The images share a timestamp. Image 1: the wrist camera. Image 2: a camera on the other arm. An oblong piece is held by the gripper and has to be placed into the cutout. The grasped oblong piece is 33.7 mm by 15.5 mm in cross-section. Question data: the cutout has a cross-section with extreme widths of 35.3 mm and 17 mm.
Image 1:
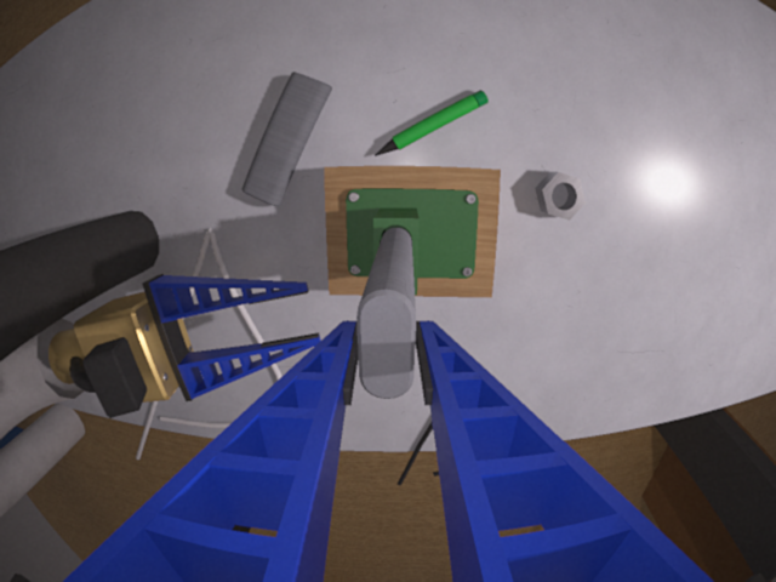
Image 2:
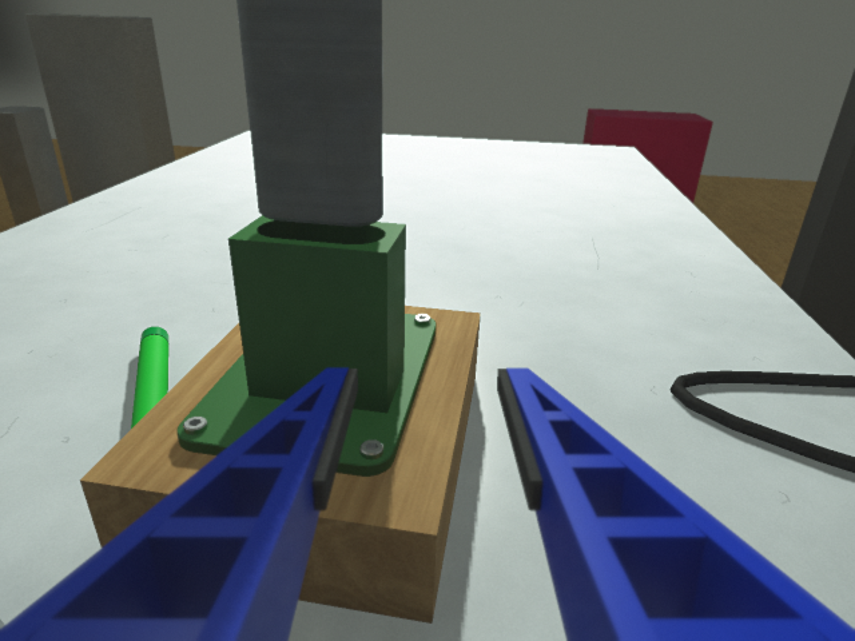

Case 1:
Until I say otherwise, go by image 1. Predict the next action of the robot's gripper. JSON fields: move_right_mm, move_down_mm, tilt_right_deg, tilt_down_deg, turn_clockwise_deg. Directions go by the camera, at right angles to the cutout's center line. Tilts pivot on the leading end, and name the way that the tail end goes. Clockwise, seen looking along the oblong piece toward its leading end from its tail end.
{"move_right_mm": -0.5, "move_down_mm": 0.0, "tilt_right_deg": 0, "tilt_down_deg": 0, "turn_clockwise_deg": 0}

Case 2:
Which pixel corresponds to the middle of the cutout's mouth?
(395, 257)

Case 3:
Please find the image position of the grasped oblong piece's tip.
(396, 259)

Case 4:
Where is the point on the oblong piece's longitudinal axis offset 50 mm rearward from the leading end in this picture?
(392, 291)

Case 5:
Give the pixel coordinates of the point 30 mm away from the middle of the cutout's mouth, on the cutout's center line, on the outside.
(393, 273)

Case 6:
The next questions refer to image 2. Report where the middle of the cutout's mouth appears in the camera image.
(321, 231)

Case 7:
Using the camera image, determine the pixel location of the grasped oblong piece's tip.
(321, 216)

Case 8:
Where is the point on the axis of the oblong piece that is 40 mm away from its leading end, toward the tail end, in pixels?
(312, 51)

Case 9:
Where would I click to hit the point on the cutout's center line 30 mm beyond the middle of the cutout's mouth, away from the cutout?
(314, 114)

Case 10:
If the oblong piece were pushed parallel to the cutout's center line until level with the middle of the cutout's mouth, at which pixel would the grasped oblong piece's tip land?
(321, 230)

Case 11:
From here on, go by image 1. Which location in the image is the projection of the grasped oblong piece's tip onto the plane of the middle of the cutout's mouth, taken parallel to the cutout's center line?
(396, 257)
